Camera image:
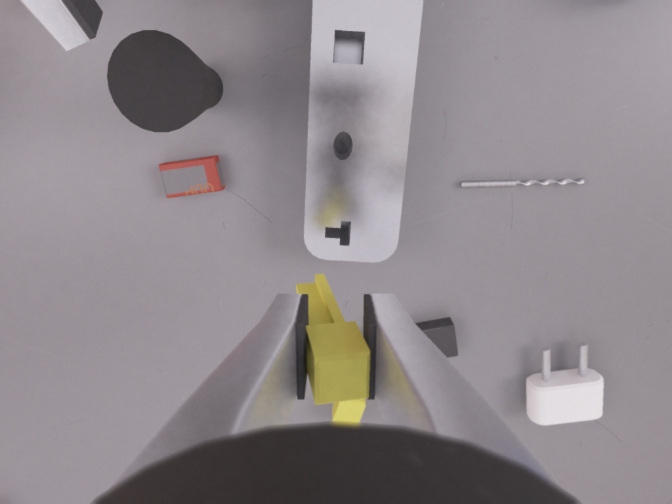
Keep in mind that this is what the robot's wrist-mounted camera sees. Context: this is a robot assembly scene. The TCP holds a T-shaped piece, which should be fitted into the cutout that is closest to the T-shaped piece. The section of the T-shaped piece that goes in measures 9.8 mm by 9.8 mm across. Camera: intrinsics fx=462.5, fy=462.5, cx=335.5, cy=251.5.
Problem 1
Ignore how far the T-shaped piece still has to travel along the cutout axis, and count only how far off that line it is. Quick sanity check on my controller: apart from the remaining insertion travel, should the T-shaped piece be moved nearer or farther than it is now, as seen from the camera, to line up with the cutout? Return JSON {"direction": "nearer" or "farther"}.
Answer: {"direction": "nearer"}
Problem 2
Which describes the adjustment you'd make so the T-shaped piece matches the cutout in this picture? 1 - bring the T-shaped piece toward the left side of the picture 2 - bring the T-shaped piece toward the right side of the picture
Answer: 2
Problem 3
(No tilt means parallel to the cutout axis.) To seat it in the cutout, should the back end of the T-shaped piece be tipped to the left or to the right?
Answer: left
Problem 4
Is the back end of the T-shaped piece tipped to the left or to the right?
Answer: right
